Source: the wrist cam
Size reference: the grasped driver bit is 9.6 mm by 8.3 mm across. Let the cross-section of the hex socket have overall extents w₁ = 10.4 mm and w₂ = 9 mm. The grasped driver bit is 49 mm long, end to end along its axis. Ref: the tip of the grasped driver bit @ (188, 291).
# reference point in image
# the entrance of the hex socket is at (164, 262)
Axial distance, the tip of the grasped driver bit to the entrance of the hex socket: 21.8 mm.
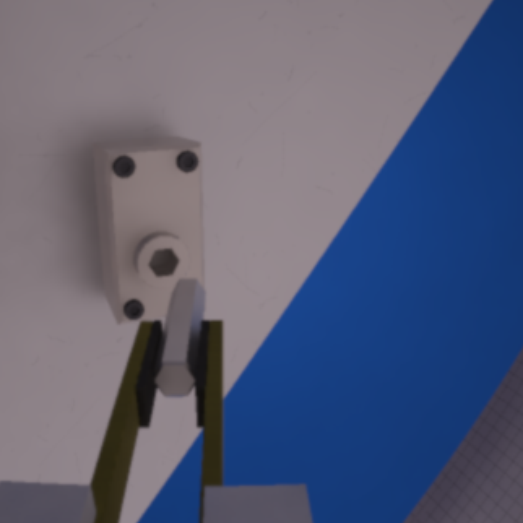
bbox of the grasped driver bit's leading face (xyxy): [175, 279, 202, 303]
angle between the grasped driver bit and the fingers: 0 deg
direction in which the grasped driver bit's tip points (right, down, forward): [-0.02, -0.43, 0.90]
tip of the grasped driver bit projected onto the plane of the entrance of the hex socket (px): (169, 269)
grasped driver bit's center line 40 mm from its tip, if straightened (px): (240, 352)
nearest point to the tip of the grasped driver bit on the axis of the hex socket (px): (183, 284)

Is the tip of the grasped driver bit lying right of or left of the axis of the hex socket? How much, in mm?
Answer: right, 2 mm

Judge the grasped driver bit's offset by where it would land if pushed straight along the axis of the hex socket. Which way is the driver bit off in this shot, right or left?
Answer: It's off to the right.

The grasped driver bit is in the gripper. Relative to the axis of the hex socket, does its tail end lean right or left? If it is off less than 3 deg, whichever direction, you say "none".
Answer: left

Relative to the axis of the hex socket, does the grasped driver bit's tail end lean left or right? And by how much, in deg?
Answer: left, 20 deg

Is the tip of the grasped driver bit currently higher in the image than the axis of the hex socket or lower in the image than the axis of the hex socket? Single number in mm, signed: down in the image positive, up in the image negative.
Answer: 2
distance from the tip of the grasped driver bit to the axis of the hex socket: 3 mm
